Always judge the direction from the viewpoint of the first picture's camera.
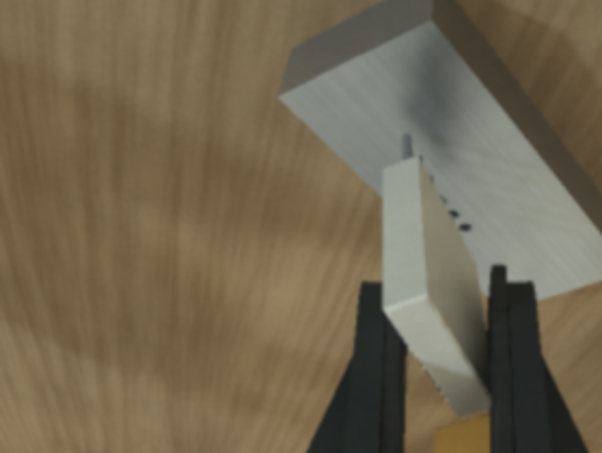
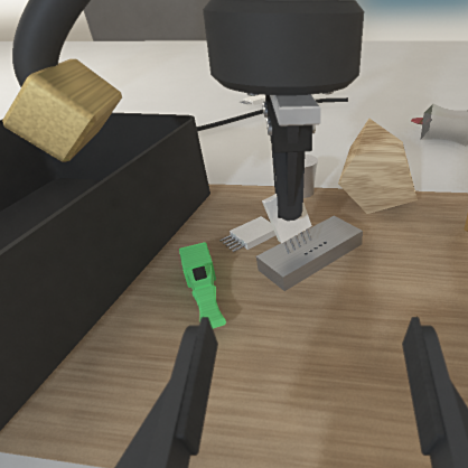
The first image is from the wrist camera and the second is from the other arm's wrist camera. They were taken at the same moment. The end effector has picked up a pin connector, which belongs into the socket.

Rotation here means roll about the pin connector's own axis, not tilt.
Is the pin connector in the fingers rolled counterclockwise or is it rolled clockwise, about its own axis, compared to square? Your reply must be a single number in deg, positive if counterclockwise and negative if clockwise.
23

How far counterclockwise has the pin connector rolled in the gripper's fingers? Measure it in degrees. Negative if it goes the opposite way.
23
